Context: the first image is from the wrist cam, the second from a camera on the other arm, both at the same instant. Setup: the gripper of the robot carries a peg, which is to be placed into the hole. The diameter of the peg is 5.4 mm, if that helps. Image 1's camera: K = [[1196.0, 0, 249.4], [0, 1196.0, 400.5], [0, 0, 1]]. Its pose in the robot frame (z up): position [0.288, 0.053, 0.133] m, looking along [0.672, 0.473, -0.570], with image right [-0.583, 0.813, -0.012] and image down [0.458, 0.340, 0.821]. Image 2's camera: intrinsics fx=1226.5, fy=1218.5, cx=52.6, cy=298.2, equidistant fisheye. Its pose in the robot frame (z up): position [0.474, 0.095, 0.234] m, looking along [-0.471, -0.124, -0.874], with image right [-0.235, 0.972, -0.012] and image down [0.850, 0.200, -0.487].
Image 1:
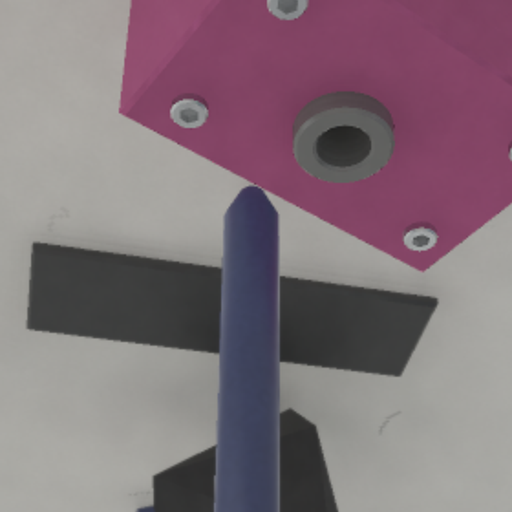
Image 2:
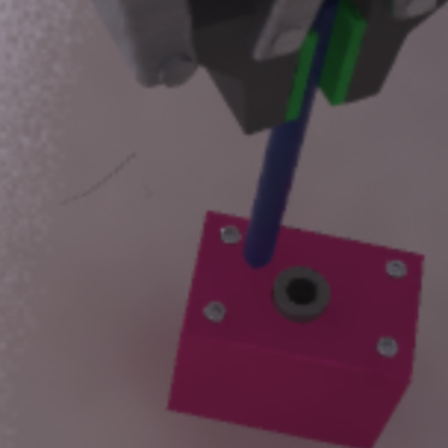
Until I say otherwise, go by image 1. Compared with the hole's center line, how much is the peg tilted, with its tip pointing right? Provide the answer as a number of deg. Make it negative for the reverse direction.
0
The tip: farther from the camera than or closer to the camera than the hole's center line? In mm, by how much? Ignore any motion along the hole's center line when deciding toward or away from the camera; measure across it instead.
closer, 4.0 mm
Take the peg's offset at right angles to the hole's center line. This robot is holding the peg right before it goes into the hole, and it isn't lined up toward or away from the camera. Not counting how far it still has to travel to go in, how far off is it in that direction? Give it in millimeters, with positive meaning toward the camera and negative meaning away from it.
+4.0 mm
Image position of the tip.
x=251, y=195
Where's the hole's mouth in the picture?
x=343, y=149
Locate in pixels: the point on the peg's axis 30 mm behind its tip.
x=247, y=450
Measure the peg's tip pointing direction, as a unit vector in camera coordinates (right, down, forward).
[0.01, -0.82, 0.57]
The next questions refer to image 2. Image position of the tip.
x=255, y=262
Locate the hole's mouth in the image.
x=302, y=290
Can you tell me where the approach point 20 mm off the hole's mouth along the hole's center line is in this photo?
x=321, y=233
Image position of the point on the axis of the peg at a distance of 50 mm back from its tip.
x=298, y=85
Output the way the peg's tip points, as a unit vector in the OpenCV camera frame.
[0.01, 0.49, 0.87]
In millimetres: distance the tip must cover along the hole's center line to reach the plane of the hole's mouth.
10.5 mm
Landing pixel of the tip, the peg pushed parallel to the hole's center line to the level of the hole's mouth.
x=247, y=291
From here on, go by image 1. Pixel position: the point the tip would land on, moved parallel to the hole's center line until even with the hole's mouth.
x=253, y=122
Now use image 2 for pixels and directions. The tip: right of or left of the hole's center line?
left
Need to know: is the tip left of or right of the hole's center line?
left
